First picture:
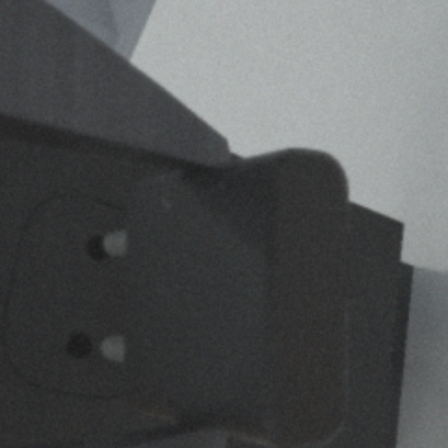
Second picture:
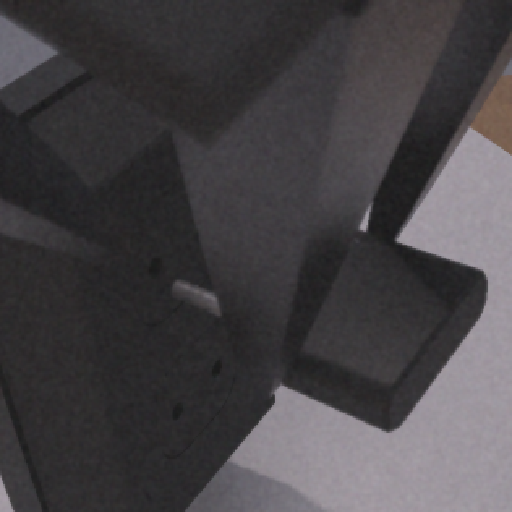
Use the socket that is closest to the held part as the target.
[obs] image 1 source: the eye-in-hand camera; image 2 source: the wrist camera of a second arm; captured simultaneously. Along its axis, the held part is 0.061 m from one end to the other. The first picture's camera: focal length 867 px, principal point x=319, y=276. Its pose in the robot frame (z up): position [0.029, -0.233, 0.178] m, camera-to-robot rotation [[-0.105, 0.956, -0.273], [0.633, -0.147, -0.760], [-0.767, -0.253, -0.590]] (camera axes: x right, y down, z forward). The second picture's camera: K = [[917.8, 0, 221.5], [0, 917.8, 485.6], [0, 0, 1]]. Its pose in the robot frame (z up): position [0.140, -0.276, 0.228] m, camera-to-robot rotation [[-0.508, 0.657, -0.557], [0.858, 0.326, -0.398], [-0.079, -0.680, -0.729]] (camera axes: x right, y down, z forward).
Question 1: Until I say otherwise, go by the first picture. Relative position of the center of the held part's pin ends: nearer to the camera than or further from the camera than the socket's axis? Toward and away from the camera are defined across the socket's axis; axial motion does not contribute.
further

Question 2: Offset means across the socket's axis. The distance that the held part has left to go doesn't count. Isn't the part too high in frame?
No

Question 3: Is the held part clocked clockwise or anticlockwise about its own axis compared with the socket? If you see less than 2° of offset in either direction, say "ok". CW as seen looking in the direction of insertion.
anticlockwise

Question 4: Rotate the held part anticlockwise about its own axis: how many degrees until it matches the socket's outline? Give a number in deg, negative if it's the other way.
-13

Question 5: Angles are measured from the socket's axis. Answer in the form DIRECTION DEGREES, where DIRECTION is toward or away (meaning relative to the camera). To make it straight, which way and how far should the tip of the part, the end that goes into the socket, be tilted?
toward 3

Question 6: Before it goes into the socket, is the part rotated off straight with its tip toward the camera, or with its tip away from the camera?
It's rotated with its tip away from the camera.
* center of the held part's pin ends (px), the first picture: x=112, y=295
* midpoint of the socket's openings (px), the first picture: x=89, y=296
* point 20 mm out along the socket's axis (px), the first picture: x=139, y=284
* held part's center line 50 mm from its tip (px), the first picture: x=264, y=297
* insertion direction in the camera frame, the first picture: [-0.63, 0.12, 0.77]
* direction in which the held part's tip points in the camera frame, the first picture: [-0.61, 0.01, 0.79]
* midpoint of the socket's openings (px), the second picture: x=179, y=246
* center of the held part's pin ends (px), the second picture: x=201, y=259
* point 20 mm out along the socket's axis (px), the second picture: x=254, y=267
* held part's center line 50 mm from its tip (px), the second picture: x=392, y=333
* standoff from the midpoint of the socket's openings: 0.60 cm
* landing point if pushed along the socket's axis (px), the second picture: x=179, y=253
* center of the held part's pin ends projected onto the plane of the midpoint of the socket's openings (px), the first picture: x=98, y=299

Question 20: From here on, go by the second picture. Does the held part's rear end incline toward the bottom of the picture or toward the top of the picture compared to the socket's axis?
down

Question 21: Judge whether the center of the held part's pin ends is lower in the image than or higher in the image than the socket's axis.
lower

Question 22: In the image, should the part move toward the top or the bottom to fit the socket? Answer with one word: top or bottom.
top
